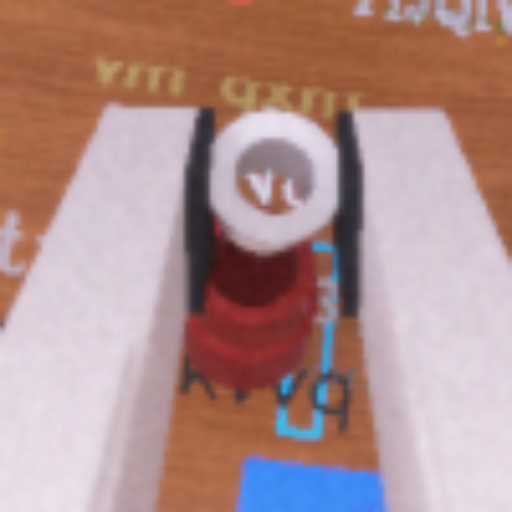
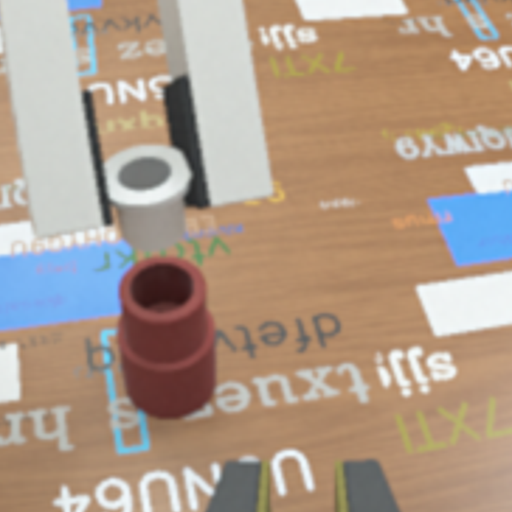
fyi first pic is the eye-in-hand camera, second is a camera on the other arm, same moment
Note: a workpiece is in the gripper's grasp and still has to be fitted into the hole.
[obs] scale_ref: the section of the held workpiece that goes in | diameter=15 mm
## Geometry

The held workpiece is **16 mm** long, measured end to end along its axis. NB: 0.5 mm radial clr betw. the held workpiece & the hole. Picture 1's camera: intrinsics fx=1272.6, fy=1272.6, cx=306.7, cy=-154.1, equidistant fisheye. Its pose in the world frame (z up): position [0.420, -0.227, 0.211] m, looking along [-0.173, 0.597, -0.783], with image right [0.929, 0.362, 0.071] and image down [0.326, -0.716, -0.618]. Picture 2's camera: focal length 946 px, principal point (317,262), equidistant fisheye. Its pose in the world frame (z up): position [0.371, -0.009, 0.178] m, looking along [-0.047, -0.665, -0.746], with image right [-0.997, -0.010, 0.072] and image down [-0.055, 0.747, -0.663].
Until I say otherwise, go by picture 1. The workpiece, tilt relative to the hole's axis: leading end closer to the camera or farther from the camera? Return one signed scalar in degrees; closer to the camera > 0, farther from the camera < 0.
-5
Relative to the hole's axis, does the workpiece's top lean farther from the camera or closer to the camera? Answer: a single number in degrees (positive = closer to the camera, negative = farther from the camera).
5
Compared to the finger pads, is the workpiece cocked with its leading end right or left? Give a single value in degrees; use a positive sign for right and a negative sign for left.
-5
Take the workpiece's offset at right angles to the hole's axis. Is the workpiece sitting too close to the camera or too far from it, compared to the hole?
Too far
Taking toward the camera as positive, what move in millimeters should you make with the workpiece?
1.6 mm
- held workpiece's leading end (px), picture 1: (264,207)
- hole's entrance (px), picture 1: (252,263)
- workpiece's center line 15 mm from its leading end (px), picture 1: (274,177)
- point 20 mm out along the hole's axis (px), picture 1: (256,221)
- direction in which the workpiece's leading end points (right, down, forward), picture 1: [-0.12, 0.54, 0.83]
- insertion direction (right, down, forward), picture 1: [-0.07, 0.62, 0.78]
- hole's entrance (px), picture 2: (162,287)
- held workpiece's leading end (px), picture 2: (153,229)
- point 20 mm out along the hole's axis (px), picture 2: (157,231)
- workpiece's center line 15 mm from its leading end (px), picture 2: (145,177)
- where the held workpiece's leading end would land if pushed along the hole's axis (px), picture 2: (159,292)
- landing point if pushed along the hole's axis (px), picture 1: (259,255)
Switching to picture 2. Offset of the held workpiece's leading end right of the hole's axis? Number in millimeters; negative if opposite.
-0.8
